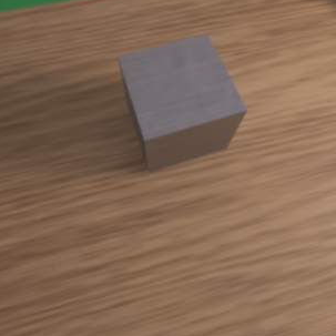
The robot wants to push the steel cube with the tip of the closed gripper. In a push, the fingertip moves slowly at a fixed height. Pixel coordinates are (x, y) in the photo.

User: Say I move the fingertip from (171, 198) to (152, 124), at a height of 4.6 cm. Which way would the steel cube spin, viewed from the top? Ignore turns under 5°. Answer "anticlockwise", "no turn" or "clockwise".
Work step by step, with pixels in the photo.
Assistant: In the photo, it goes mostly up.
The center of mass is at (176, 105). Projected to the push's height, it's at (178, 87).
The push's line passes left of the center of mass.
Pushing up, left of the center of mass, turns it clockwise.
Answer: clockwise
